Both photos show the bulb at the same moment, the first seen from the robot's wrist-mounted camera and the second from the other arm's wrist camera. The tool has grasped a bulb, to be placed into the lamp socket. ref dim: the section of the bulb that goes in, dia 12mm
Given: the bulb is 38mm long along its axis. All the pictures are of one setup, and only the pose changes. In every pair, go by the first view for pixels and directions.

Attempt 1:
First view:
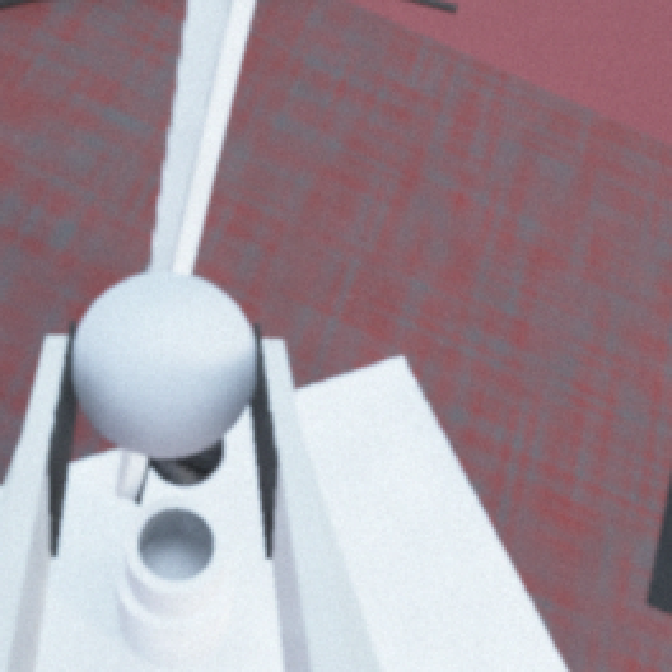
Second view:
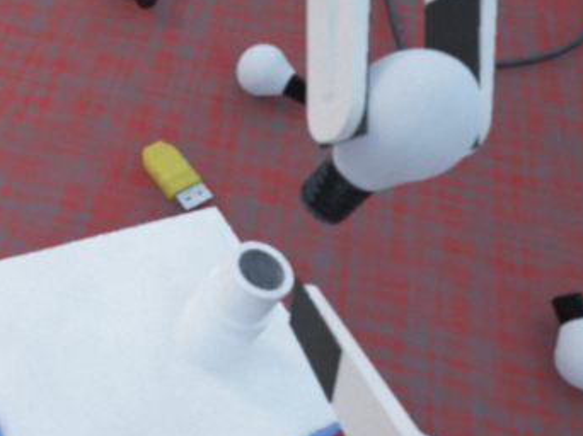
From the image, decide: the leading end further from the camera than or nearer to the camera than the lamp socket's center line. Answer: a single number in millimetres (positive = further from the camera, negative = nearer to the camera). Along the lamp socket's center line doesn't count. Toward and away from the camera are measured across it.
+3

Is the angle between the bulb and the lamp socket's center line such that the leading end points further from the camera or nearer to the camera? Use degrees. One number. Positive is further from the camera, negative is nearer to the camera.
0

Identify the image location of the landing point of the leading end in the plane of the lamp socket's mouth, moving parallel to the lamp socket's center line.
[182, 526]

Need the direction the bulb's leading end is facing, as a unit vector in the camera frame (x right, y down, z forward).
[0.10, 0.53, 0.84]

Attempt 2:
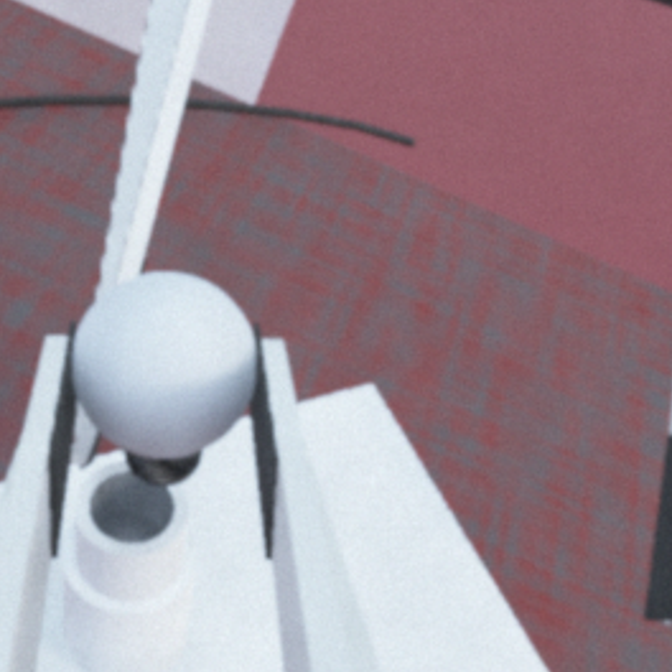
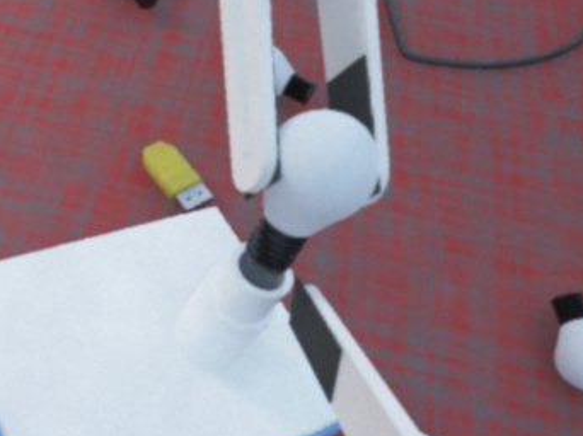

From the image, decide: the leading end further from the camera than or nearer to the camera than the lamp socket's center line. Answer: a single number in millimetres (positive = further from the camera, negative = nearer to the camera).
+3

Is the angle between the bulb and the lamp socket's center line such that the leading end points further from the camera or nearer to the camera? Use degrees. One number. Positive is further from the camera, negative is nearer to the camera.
+12

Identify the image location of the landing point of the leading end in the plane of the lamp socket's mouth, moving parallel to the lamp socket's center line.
[160, 489]

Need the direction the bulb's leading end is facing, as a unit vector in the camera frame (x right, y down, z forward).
[-0.03, 0.53, 0.85]

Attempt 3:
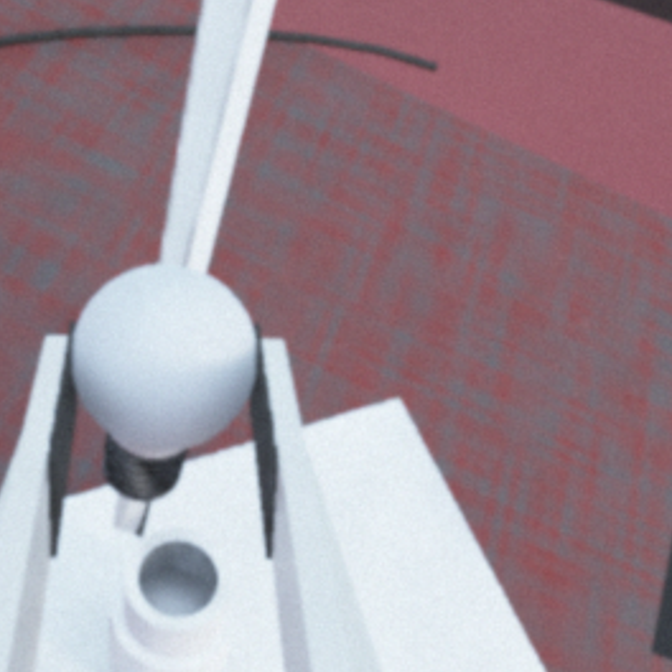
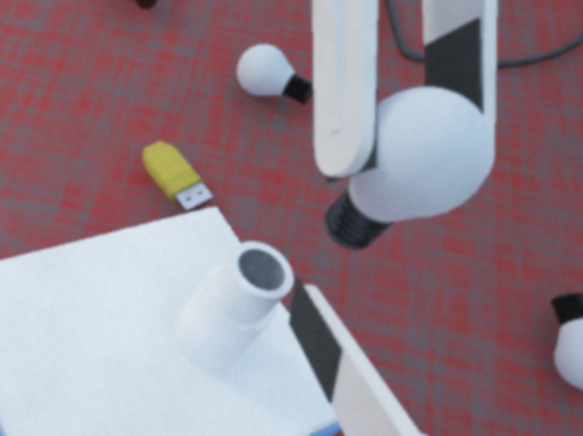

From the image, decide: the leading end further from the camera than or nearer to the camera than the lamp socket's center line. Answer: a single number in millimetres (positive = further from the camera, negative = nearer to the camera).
+5

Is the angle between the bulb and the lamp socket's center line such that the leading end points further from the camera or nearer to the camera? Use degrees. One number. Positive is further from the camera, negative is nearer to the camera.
-6

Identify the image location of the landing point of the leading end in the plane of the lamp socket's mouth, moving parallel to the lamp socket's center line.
[135, 542]

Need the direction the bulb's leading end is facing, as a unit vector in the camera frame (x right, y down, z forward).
[-0.14, 0.65, 0.75]
